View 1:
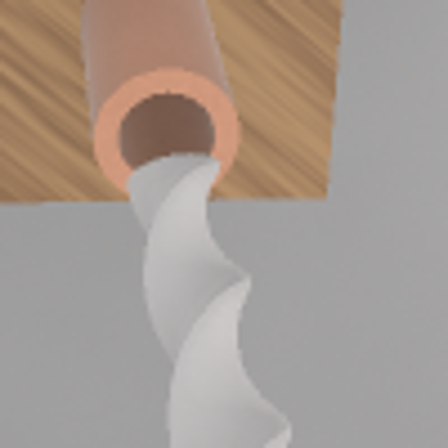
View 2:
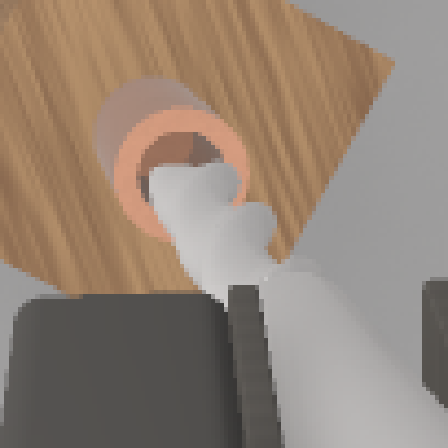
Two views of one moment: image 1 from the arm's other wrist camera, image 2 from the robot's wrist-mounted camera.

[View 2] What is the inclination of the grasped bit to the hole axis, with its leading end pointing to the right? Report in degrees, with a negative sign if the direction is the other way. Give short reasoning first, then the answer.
Leading end at (192, 186)
50 mm back along its center line: (280, 316)
If it were straight, that would be at (289, 316)
The difference has a component of 8.8 px to the left
At about 15.65 px/mm, that's 8.8 / 15.65 = 0.6 mm
Its back end leans asin(0.6 / 50) = 1° that way, so its leading end points to the right
Answer: +1
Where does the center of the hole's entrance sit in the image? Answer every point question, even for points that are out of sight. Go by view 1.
(166, 137)
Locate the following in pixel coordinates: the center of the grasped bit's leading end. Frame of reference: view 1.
(173, 174)
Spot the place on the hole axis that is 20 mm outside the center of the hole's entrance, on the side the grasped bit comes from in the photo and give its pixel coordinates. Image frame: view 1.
(187, 245)
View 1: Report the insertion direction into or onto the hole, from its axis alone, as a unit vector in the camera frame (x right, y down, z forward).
[-0.02, -0.51, 0.86]
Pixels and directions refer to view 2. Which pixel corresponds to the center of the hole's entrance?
(182, 175)
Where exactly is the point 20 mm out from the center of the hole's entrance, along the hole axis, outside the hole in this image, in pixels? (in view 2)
(210, 213)
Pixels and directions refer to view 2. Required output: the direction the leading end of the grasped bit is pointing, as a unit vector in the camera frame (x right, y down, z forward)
[-0.07, -0.10, 0.99]
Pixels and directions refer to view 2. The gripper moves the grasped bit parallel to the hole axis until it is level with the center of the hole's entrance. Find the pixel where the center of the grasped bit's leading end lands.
(182, 173)
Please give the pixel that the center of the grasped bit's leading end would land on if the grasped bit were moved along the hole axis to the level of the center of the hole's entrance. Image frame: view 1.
(166, 139)
